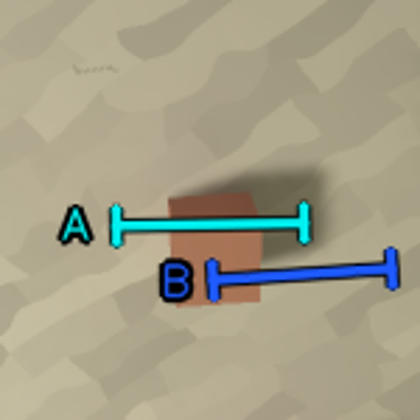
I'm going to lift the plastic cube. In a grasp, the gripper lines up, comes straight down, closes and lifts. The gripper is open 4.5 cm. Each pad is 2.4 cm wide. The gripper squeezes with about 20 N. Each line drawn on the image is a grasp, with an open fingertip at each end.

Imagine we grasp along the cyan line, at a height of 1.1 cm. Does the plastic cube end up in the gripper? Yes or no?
Yes
